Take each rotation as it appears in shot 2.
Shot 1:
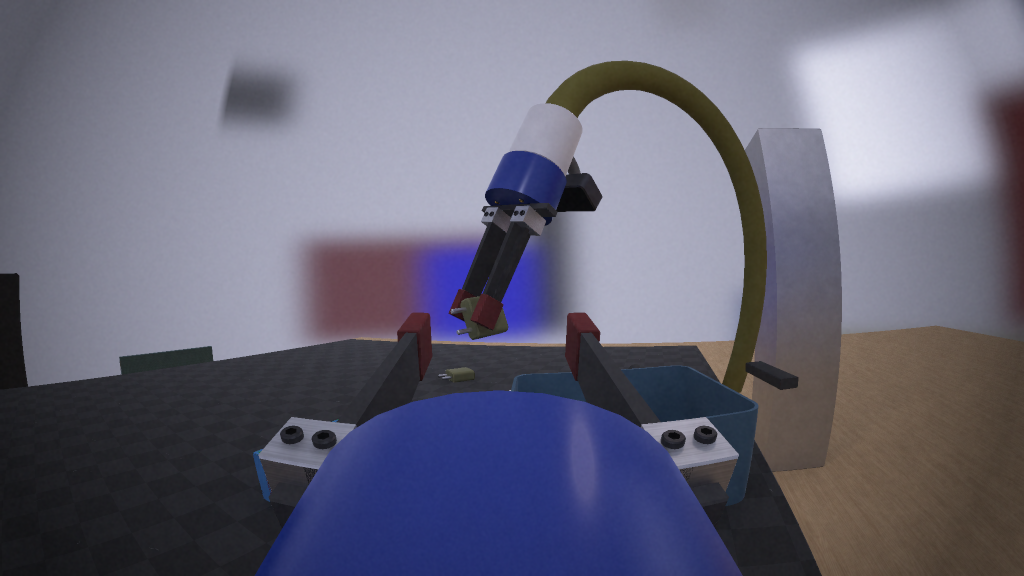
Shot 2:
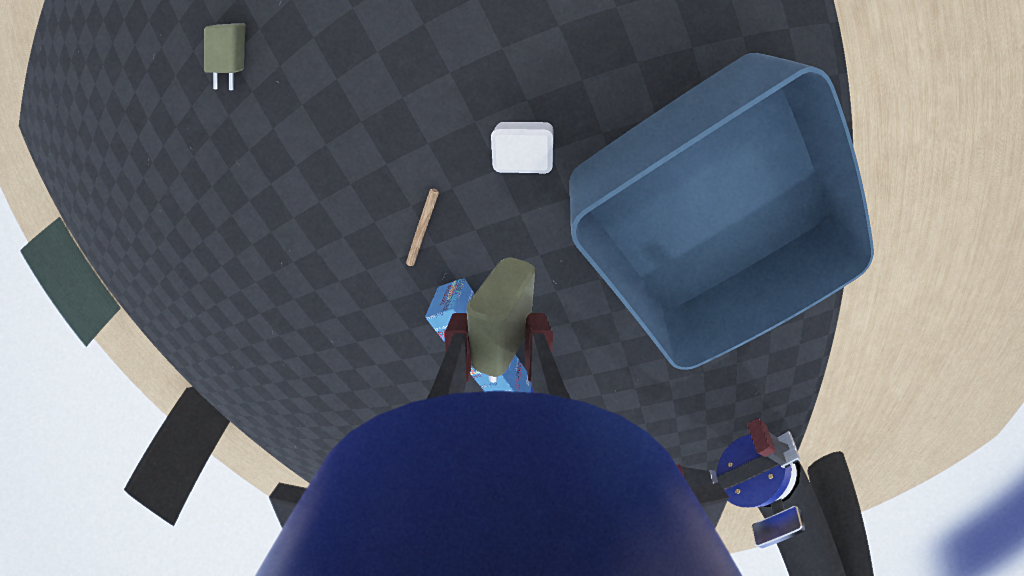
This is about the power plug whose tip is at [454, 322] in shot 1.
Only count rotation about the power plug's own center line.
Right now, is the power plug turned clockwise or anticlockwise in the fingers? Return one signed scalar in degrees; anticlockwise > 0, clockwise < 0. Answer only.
-25
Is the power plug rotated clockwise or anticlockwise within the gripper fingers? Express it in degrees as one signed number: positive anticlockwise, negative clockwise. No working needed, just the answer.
-25
